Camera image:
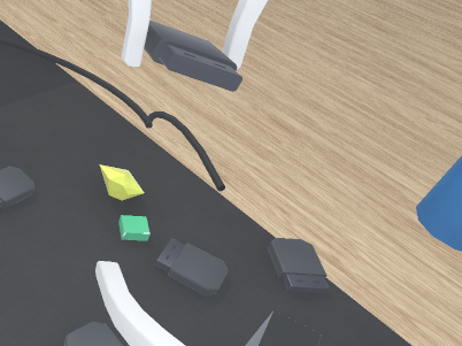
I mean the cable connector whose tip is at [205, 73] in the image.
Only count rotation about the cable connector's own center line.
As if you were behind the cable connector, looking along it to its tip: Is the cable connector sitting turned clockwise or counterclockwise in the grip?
counterclockwise
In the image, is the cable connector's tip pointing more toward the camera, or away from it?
toward
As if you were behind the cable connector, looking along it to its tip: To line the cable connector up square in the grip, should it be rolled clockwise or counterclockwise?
clockwise
